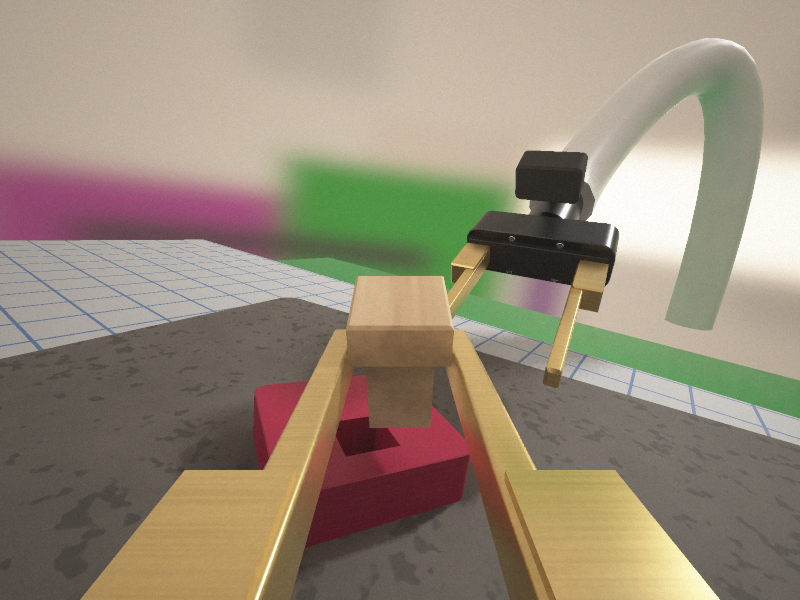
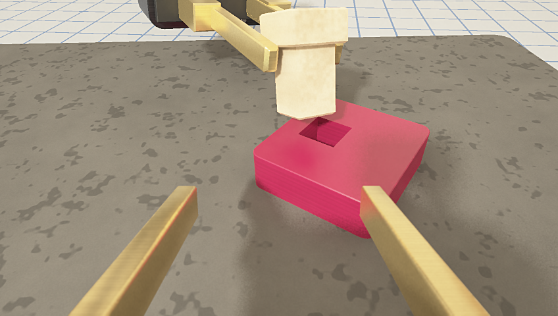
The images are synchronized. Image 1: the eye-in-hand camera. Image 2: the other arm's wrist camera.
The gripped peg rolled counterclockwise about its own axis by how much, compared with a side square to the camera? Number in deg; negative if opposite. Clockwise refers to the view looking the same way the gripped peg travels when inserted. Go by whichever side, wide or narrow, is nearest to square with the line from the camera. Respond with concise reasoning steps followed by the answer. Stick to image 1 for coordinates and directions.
Across its tip, its midline runs from [374, 406] to [425, 406]
Square to the camera, that would run from [374, 406] to [425, 406]
So it's rolled about 0°
Answer: 0
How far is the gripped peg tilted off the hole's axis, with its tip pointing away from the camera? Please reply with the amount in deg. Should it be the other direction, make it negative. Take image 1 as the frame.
19
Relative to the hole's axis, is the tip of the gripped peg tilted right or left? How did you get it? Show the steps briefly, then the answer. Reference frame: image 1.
Tip at [400, 406]
50 mm back along its center line: [400, 302]
If it were straight, that would be at [417, 285]
The difference has a component of 16.2 px left
At about 2.88 px/mm, that's 16.2 / 2.88 = 5.6 mm
Its top leans asin(5.6 / 50) = 6° that way, so its tip points right
Answer: right
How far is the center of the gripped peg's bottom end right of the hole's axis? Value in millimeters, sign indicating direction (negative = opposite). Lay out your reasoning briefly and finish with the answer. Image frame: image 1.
Tip at [400, 406], hole at [363, 433]
Gap along the axis ≈ 14.9 mm
Pushed straight in, it lands at [395, 438]
Its miss has a component of 32.2 px right
Scale that way ≈ 2.43 px/mm
Offset = 32.2 / 2.43 = 13.3 mm
Answer: 13.3
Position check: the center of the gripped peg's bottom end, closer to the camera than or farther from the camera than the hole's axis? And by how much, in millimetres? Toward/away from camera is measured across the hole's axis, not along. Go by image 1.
closer, 0.7 mm
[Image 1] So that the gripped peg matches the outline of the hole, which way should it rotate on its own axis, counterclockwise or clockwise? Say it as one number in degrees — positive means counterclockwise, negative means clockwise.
25
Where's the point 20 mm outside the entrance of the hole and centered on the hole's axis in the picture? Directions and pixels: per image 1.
[368, 390]
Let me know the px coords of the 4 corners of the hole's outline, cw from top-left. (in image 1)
[328, 422], [378, 414], [400, 445], [346, 456]
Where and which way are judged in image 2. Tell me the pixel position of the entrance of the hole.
[325, 130]
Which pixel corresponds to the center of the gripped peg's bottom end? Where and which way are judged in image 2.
[305, 113]
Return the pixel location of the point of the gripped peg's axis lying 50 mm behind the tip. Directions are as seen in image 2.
[302, 14]
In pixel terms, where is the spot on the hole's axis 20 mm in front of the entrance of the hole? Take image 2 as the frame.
[327, 100]
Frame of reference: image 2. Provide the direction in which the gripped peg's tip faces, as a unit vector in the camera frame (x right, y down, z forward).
[0.06, 0.94, 0.32]
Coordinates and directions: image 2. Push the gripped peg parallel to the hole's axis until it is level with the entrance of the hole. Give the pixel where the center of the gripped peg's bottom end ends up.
[304, 136]
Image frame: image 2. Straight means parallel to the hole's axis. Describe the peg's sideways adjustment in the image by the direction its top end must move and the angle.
Right, 5°
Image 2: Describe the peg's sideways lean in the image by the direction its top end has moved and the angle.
Left, 5°
